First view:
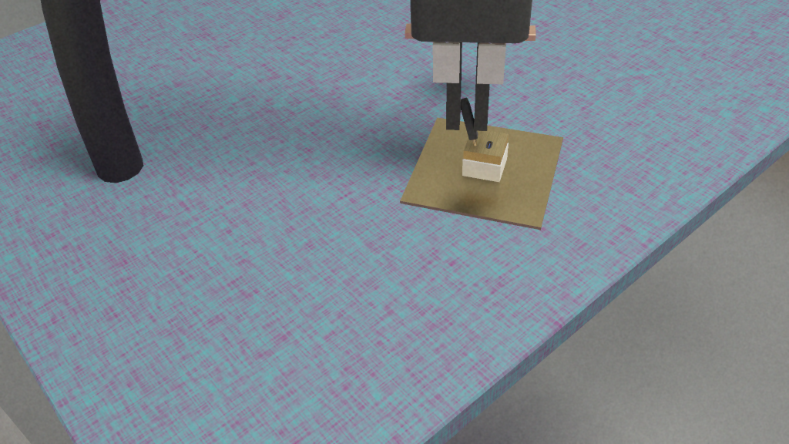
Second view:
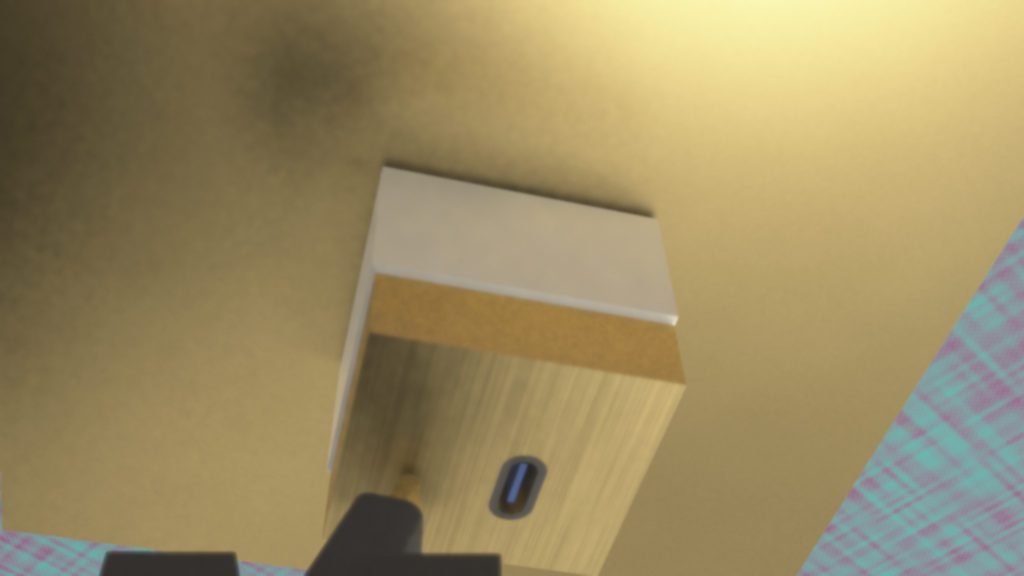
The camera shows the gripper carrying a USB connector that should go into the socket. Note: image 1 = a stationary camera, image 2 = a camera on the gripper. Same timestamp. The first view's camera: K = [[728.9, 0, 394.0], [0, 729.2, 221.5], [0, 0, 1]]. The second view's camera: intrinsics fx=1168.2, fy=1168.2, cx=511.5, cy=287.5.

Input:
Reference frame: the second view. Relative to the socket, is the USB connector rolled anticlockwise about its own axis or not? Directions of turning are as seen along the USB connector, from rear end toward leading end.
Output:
yes
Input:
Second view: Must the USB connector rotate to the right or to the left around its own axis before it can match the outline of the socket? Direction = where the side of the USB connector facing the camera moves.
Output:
right
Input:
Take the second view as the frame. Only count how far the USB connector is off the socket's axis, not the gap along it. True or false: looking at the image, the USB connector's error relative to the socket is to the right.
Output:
False
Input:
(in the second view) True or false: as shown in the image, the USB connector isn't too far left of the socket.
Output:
False
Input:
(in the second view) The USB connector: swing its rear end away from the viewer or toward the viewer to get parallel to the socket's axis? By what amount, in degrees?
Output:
15° away
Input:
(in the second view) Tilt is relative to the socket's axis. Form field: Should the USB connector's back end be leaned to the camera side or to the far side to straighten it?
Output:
The back end should be leaned 15° to the far side.
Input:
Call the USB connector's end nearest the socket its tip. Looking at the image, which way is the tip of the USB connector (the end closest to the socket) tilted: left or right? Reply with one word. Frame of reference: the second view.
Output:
right
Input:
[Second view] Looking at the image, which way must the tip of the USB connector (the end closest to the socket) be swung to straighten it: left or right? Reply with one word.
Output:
left
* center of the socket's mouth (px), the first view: [489, 144]
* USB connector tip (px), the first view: [475, 144]
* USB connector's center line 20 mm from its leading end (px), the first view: [470, 124]
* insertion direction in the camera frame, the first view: [0.05, 0.70, 0.71]
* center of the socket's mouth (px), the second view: [517, 488]
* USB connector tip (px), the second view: [409, 503]
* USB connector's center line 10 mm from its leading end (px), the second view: [379, 554]
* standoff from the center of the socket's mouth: 1.2 mm
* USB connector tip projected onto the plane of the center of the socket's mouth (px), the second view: [410, 494]
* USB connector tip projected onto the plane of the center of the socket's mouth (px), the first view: [475, 145]
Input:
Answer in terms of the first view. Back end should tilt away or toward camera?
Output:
toward
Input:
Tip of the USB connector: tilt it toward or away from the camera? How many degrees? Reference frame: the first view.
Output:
Away, 15°
